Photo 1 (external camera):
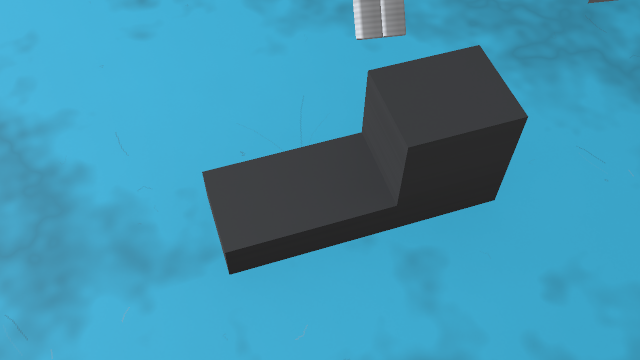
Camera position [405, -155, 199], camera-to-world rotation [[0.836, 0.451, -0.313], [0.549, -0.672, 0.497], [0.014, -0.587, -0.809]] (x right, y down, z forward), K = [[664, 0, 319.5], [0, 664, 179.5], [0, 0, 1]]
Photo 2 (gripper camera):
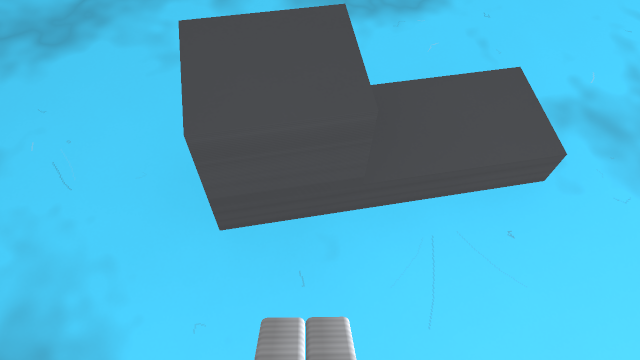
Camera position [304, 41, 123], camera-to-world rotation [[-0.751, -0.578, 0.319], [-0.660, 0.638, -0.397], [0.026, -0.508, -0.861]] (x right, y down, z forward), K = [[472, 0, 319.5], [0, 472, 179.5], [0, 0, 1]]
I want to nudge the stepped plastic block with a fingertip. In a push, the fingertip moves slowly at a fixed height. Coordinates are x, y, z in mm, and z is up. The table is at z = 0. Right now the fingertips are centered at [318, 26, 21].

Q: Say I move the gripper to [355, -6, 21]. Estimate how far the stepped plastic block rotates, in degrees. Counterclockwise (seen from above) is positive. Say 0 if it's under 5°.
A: -12

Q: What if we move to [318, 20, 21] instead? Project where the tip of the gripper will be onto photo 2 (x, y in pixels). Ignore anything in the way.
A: [322, 321]

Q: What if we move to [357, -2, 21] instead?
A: [265, 155]

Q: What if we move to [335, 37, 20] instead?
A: [210, 332]

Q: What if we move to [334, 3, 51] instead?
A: [325, 153]

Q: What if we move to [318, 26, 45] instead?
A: [305, 310]

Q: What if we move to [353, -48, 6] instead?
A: [379, 99]
